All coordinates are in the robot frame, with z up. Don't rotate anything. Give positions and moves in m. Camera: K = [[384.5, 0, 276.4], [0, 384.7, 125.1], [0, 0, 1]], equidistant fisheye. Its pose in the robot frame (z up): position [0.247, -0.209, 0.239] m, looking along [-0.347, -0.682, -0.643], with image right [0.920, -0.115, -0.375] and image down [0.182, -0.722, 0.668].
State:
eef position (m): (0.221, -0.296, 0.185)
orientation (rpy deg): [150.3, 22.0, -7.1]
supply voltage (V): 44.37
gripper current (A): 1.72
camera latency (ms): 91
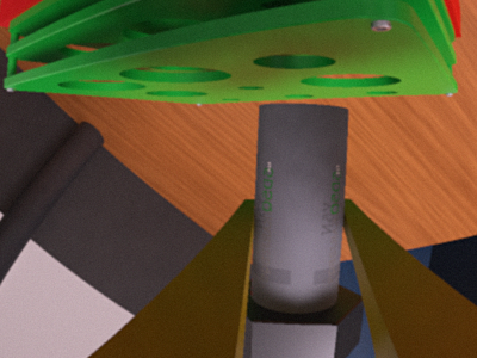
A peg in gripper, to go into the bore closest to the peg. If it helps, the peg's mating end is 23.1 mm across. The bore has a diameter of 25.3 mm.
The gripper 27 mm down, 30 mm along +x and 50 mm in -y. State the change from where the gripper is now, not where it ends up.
(0.030, -0.050, -0.027)
